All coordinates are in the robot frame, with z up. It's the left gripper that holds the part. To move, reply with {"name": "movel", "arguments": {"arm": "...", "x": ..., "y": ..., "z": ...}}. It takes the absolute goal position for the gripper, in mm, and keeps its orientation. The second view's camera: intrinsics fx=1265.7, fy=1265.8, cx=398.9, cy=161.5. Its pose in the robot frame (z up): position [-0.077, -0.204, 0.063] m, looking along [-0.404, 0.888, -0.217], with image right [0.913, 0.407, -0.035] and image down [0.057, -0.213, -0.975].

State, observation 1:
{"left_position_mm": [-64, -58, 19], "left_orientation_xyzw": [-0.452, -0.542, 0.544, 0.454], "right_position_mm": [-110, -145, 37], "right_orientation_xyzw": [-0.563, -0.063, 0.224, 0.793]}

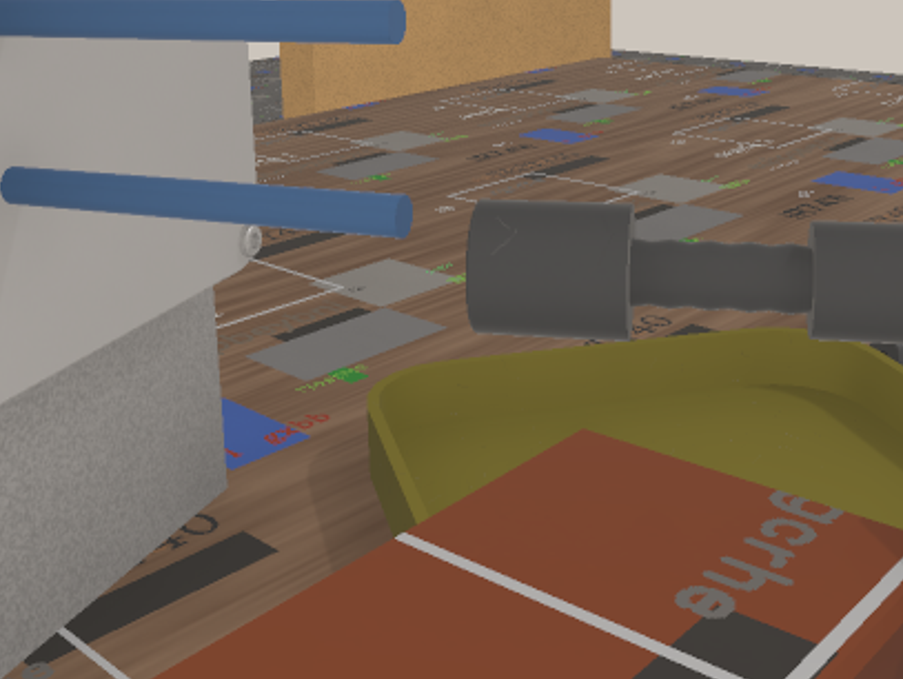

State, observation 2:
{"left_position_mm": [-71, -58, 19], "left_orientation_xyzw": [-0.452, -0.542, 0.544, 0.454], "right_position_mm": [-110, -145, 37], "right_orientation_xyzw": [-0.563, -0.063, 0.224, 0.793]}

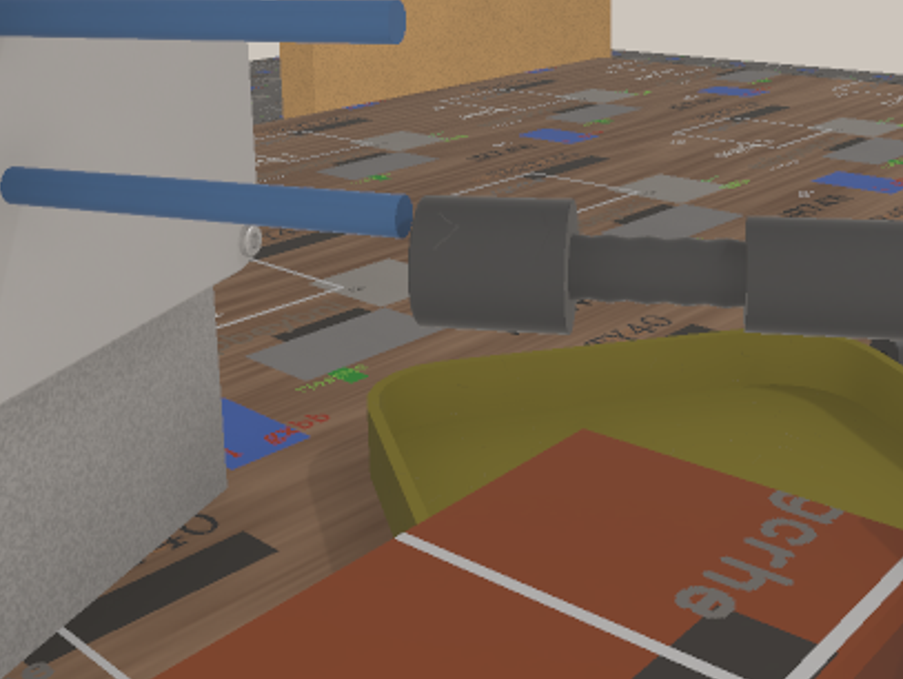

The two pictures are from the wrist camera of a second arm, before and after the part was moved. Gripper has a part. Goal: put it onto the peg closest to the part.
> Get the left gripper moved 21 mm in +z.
{"name": "movel", "arguments": {"arm": "left", "x": -71, "y": -58, "z": 40}}

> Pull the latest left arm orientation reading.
[-0.452, -0.542, 0.544, 0.454]
